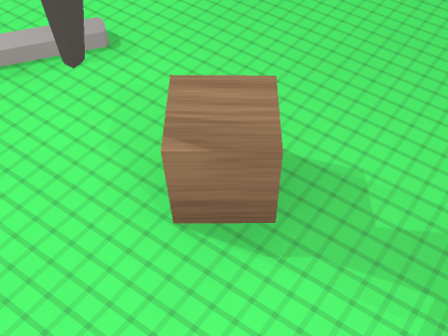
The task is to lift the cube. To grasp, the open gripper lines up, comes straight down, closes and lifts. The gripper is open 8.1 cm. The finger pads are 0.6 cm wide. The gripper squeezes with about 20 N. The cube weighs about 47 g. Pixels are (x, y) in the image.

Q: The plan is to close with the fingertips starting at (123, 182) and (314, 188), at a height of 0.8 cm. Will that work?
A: Yes.
